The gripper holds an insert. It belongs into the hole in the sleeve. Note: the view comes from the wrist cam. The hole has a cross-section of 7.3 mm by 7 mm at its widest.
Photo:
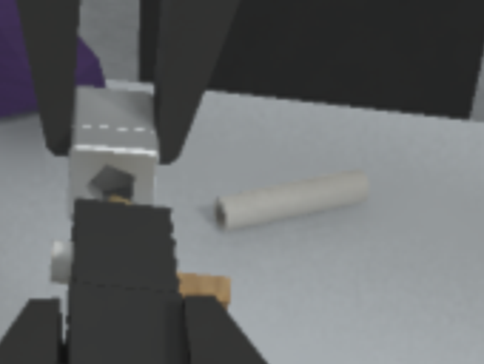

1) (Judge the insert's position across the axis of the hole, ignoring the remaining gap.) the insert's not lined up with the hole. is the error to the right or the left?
to the right

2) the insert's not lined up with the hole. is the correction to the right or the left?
to the left

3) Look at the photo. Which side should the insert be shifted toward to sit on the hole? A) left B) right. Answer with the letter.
A

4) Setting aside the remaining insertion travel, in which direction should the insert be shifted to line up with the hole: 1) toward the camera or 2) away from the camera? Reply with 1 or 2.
1

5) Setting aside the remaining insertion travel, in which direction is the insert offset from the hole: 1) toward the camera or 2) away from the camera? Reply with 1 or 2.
2

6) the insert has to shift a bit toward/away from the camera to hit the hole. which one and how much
toward, 1.7 mm
